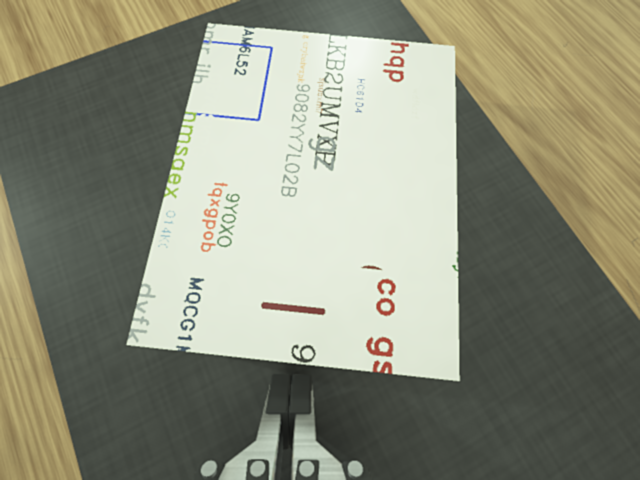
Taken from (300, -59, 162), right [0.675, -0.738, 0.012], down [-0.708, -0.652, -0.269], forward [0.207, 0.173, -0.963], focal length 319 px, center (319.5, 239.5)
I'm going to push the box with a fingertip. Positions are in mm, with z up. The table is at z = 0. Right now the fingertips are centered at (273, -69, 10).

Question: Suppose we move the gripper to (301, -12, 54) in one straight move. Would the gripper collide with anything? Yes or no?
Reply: Yes
